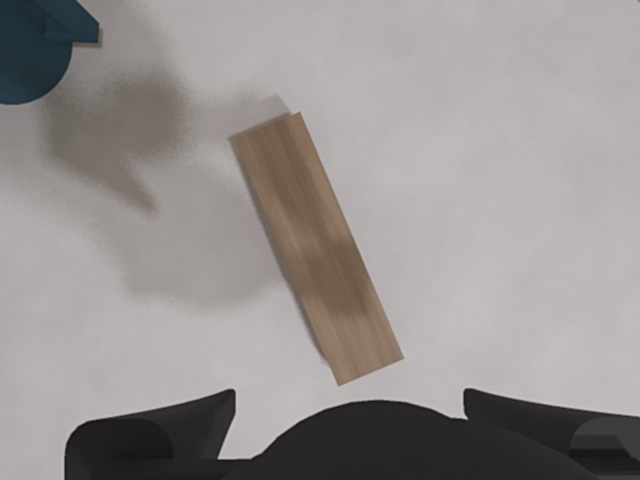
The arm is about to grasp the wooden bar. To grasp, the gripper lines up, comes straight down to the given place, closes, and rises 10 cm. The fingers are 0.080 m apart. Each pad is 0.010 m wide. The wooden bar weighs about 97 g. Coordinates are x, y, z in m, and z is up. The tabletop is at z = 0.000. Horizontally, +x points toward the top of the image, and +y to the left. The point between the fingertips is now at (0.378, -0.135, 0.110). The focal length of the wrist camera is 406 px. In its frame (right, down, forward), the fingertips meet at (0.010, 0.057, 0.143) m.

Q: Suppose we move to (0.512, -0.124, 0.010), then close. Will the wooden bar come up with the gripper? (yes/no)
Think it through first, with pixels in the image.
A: Open fingertips: (252, 116) and (384, 115)
Their height above the table: 0.010 m
Way in: clear.
The fingers overlap it by 0.017 m from their tips.
They only catch its edge, so the first finger pushes it aside.
Answer: no
